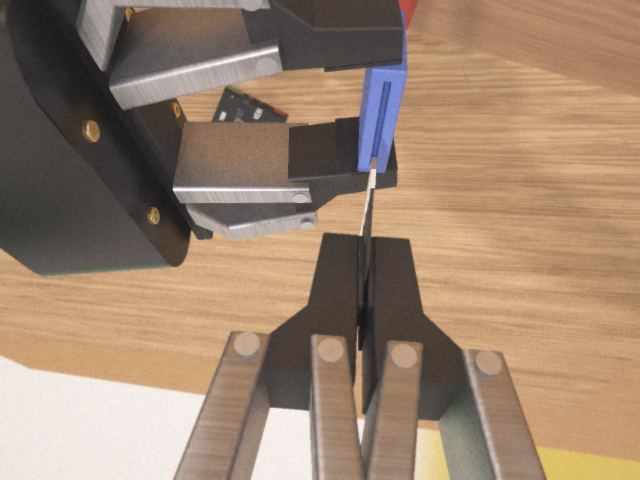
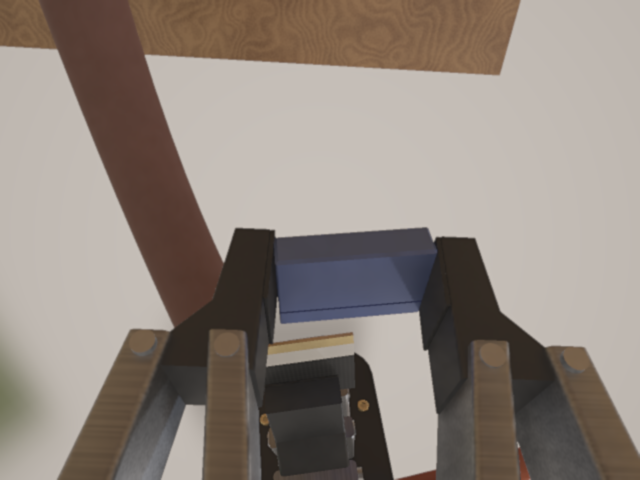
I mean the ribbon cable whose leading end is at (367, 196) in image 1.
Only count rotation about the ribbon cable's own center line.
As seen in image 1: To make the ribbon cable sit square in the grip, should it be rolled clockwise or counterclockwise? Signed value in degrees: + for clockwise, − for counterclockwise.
0
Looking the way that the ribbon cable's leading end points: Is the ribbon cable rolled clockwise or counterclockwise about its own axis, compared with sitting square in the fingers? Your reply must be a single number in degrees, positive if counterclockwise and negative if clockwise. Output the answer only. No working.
0
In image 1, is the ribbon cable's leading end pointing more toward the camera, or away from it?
Away
